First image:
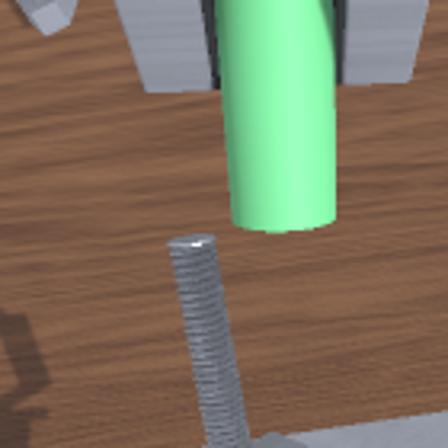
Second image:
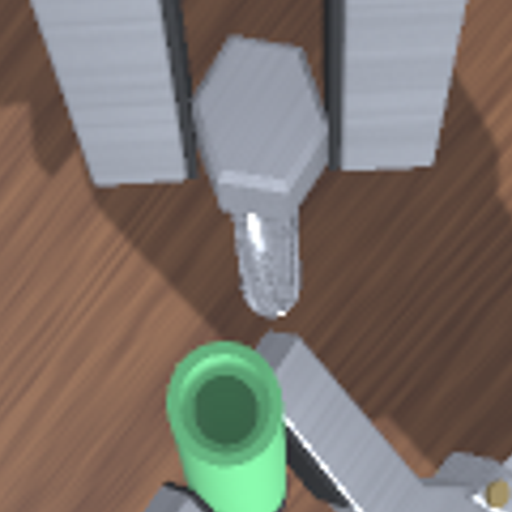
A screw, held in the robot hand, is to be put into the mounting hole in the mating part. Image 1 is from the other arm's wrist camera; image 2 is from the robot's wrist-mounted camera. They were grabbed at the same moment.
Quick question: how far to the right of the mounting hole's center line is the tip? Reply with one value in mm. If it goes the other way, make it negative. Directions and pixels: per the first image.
-14.8
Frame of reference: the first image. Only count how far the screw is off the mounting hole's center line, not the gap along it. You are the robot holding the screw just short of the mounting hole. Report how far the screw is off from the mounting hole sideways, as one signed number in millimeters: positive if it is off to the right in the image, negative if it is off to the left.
-14.8 mm
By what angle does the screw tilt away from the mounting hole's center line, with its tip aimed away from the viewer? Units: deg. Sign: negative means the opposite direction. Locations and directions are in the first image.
5
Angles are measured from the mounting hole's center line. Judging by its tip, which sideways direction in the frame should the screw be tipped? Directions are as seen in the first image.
Right
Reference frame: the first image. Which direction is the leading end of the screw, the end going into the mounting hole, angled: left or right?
left
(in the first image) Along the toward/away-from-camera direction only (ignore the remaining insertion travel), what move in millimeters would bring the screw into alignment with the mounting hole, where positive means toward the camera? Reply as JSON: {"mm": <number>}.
{"mm": 3.7}
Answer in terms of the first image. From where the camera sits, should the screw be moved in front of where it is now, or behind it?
in front
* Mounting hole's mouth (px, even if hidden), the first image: [284, 217]
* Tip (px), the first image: [190, 238]
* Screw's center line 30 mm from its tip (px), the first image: [226, 427]
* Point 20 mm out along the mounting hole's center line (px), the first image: [290, 351]
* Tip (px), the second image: [270, 285]
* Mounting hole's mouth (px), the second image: [224, 404]
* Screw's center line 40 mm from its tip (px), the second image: [260, 133]
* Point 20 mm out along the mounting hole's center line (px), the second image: [213, 334]
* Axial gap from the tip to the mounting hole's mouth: 3.0 mm
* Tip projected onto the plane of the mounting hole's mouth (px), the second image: [271, 296]
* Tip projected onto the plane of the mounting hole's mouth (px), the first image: [188, 217]
